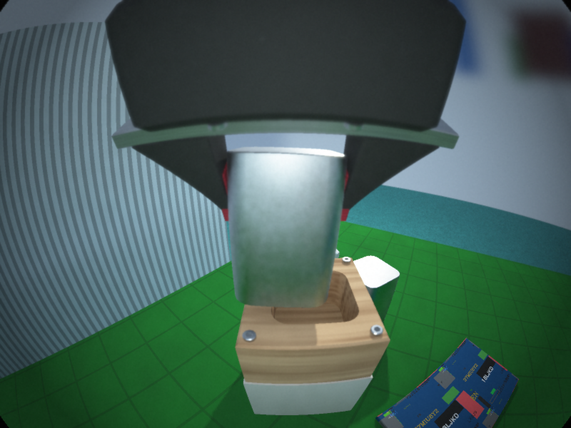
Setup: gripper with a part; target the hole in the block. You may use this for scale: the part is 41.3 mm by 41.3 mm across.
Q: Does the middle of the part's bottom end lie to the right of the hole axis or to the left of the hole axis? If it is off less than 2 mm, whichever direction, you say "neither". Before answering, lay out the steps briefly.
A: Bottom at (281, 278), hole at (313, 293)
Gap along the axis ≈ 11.1 mm
Pushed straight in, it lands at (281, 295)
Its miss has a component of 31.5 px to the left
Scale that way ≈ 1.92 px/mm
Offset = 31.5 / 1.92 = 16.4 mm
So: Left
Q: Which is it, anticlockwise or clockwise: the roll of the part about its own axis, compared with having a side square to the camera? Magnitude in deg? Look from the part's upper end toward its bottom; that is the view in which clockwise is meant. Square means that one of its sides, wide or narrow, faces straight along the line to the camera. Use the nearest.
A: 1 deg anticlockwise
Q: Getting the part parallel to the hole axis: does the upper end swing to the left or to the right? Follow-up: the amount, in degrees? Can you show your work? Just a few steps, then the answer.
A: Bottom at (281, 278)
50 mm back along its center line: (286, 176)
If it were straight, that would be at (280, 176)
The difference has a component of 5.1 px to the right
At about 2.47 px/mm, that's 5.1 / 2.47 = 2.1 mm
Its upper end leans asin(2.1 / 50) = 2° that way, so its bottom points to the left
So: 2 deg left
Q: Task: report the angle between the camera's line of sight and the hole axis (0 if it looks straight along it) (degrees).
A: 49
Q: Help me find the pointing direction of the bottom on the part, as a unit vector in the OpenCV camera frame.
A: [-0.04, 0.94, 0.34]
